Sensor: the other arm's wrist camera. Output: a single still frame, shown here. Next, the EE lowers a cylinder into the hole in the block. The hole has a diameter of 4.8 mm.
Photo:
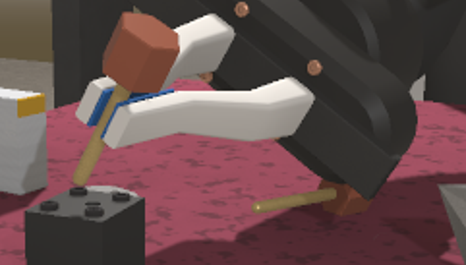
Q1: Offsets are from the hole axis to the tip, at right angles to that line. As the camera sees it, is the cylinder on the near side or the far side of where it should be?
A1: the near side

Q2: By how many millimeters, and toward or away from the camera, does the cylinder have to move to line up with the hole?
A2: 5.5 mm away from the camera.

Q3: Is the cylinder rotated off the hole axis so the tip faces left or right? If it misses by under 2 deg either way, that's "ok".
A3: Left

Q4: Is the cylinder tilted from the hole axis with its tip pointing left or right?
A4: Left

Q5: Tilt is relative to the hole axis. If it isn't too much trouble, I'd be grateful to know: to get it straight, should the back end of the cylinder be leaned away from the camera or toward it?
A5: Away

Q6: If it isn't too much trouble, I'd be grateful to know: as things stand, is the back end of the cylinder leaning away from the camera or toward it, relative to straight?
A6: Toward
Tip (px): [77, 183]
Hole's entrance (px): [92, 203]
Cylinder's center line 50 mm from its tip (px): [143, 47]
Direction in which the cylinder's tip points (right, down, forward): [-0.44, 0.72, 0.53]
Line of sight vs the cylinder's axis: 56 deg
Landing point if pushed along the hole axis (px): [78, 209]
